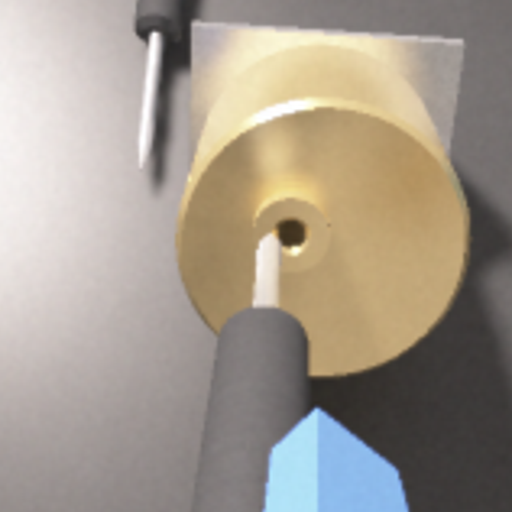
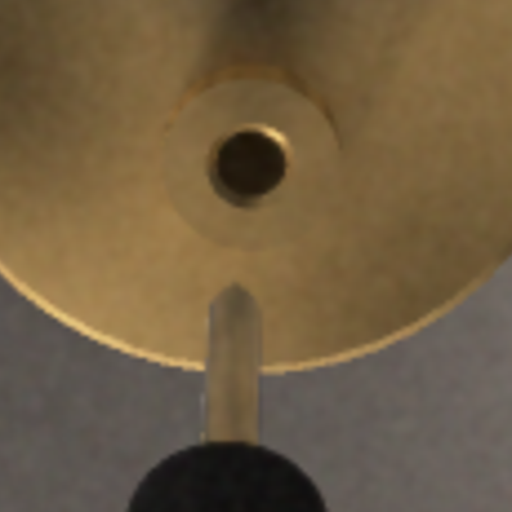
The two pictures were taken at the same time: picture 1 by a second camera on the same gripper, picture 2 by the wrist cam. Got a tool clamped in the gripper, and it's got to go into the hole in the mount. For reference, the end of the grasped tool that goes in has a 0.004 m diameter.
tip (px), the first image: [271, 234]
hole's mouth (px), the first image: [291, 235]
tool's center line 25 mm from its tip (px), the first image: [266, 295]
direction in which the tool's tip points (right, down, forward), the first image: [0.00, -0.53, 0.85]
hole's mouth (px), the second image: [251, 167]
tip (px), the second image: [235, 284]
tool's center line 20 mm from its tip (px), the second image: [231, 389]
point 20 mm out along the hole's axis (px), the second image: [246, 256]
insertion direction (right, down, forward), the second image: [0.00, -0.52, 0.85]
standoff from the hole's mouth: 11.5 mm
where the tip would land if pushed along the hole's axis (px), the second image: [238, 232]
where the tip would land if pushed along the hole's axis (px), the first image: [272, 212]

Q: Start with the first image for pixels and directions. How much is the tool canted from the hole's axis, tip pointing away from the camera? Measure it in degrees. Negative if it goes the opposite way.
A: -1

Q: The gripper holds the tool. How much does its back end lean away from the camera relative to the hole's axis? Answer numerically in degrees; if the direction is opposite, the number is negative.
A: 1

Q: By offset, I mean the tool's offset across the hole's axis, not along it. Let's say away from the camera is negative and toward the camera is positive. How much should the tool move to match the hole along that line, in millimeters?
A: -4.4 mm

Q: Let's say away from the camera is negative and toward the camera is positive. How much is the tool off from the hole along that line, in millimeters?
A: +4.4 mm

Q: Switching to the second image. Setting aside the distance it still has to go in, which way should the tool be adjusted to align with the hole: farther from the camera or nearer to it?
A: Nearer
